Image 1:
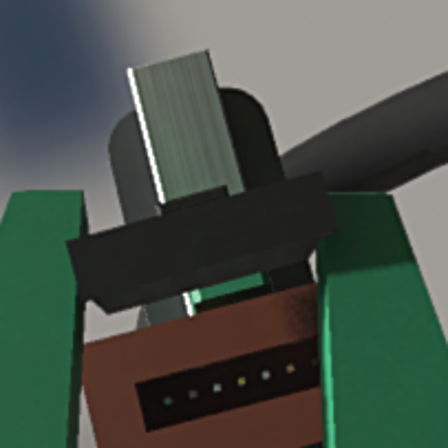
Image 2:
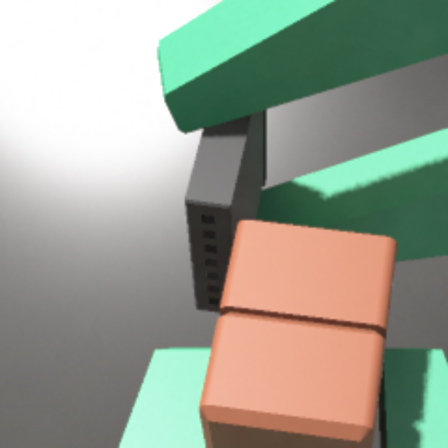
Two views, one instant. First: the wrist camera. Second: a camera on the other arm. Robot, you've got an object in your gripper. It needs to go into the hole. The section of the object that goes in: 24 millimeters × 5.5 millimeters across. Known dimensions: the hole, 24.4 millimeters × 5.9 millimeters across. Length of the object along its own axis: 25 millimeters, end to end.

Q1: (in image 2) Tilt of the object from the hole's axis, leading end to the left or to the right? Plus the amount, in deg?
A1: 0°

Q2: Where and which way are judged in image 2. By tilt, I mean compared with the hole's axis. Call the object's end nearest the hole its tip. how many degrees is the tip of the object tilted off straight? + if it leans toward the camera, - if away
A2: +2°

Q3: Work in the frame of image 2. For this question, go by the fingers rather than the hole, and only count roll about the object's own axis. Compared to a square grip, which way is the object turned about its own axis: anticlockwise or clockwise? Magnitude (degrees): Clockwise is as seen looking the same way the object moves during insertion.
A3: 16° anticlockwise
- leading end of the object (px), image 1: [202, 264]
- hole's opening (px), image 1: [241, 381]
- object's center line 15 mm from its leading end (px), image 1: [202, 248]
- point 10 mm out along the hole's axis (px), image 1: [240, 380]
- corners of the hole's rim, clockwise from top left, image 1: [134, 383], [335, 330], [349, 379], [146, 433]
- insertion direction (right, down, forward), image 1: [0.03, 0.17, 0.98]
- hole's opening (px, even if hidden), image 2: [315, 312]
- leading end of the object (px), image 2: [211, 262]
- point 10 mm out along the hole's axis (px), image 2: [325, 246]
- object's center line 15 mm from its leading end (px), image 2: [232, 172]
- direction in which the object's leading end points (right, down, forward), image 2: [-0.15, 0.84, -0.53]
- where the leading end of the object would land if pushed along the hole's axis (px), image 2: [204, 294]
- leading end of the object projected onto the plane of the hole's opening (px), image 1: [203, 268]

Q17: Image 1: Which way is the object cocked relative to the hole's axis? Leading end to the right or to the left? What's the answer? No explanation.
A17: left

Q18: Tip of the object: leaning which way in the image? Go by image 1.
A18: Left
